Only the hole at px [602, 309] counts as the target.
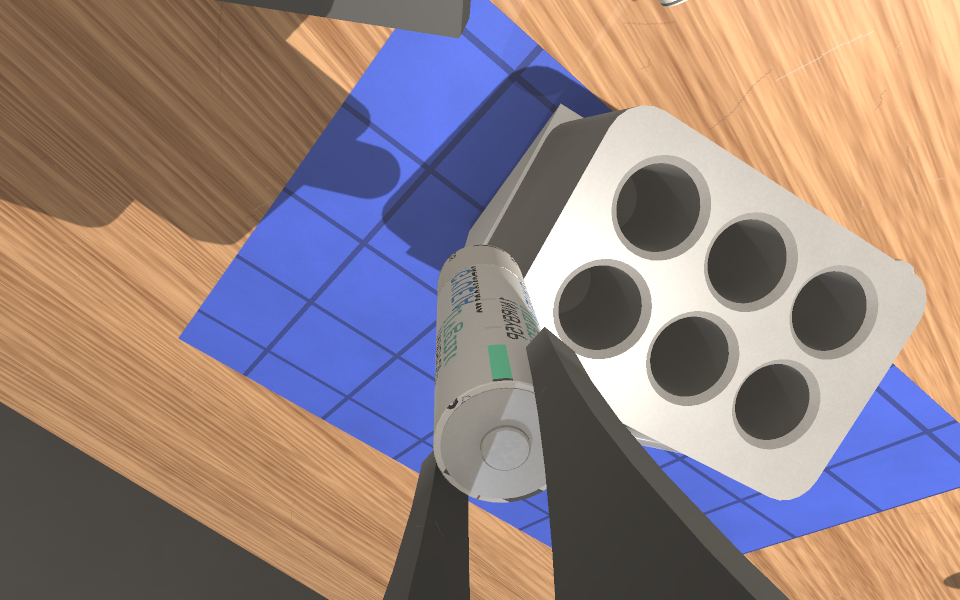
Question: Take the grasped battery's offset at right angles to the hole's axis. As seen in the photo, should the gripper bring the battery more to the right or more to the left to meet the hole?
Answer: It should bring it more to the right.
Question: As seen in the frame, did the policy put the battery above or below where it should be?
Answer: Above
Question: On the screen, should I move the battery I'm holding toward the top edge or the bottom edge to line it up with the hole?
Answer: bottom
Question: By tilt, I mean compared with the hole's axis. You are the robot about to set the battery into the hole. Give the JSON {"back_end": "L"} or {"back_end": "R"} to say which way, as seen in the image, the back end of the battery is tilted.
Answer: {"back_end": "L"}
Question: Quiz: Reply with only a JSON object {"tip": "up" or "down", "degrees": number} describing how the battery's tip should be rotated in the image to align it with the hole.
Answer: {"tip": "down", "degrees": 9}
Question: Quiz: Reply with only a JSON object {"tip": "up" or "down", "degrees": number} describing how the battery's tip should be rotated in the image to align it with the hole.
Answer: {"tip": "down", "degrees": 9}
